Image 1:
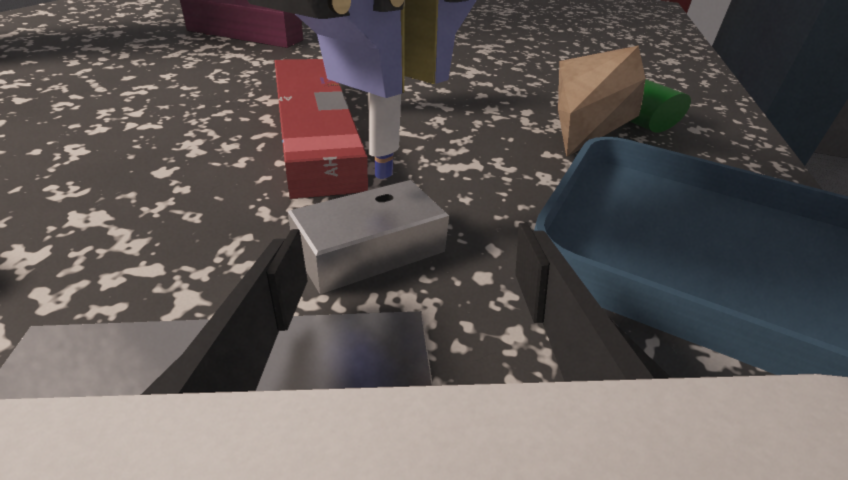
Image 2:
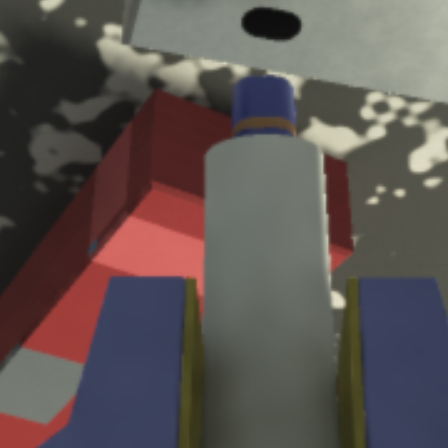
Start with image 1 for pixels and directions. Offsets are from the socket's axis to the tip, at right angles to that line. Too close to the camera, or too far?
Too far.

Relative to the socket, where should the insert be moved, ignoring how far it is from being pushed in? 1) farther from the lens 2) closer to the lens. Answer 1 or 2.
2

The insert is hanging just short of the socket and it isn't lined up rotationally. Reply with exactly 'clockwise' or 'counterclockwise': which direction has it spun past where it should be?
counterclockwise
